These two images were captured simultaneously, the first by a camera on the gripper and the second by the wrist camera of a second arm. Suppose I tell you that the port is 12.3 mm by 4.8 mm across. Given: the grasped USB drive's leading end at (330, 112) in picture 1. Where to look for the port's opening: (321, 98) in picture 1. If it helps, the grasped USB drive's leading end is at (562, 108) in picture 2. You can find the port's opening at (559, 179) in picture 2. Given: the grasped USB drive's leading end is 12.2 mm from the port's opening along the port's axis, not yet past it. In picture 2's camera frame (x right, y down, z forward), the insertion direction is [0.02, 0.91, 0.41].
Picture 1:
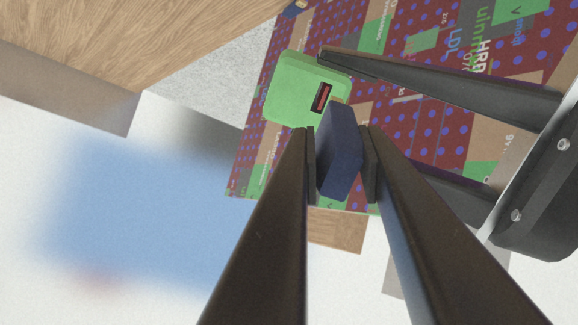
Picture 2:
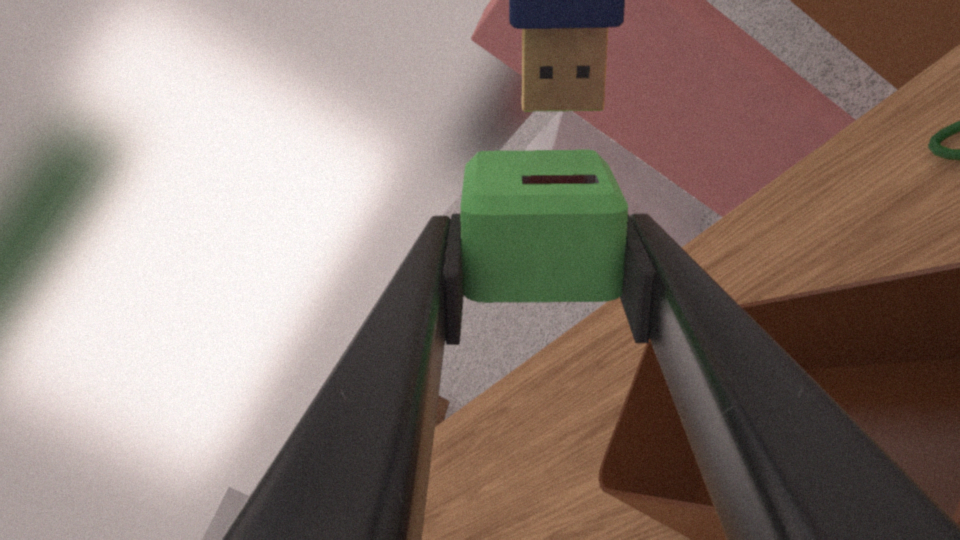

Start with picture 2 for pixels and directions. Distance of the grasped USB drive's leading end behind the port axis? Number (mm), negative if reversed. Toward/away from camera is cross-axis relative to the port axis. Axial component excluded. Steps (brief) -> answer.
Picture 2: leading end at (562, 108), port at (559, 179)
Picture 1: leading end at (330, 112), port at (321, 98)
Let g be the gap along the axis, d the offset away from picture 2's camera, and s the offset to the right in picture 2
s ≈ 0.1 mm
In picture 2 it looks 10.6 mm out along the axis: 0.95 g + 0.31 d = 10.6
In picture 1 it looks 2.9 mm across the axis (right is positive): -0.85 d + 0.52 s = 2.9
Solving: g = 12.3 mm, d = -3.4 mm
Answer: -3.4

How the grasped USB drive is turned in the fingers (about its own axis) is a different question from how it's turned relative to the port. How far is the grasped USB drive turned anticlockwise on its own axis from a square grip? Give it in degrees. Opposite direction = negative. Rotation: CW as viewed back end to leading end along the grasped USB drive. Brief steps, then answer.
Across its leading end, its midline runs from (522, 108) to (602, 107)
Square in the fingers, that would run from (525, 112) to (597, 104)
So it's rolled about 21° clockwise
Answer: -21

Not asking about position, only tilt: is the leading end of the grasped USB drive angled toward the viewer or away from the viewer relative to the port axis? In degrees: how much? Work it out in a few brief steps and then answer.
Leading end at (562, 108)
10 mm back along its center line: (564, 39)
If it were straight, that would be at (564, 39)
The difference has a component of 0.0 px toward the viewer
At about 0.96 px/mm, that's 0.0 / 0.96 = 0.0 mm
Its back end leans asin(0.0 / 10) = 0° that way
Answer: 0°

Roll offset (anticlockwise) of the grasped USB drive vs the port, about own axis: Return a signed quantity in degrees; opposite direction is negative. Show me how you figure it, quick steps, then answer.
Across its leading end, its midline runs from (522, 108) to (602, 107)
Matched to the port, that would run from (522, 108) to (602, 107)
So it's rolled about 0°
Answer: 0
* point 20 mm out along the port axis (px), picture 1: (323, 116)
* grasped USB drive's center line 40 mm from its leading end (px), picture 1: (338, 160)
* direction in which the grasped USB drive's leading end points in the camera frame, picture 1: [0.03, -0.42, 0.91]
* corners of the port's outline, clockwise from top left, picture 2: (521, 175), (596, 174), (599, 183), (522, 184)
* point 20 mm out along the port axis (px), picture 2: (563, 51)
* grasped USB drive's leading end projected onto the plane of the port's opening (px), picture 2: (559, 186)
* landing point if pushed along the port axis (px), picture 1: (329, 101)

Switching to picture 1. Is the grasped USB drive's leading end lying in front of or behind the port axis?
behind

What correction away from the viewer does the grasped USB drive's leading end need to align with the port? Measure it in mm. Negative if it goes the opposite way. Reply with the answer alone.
-1.8
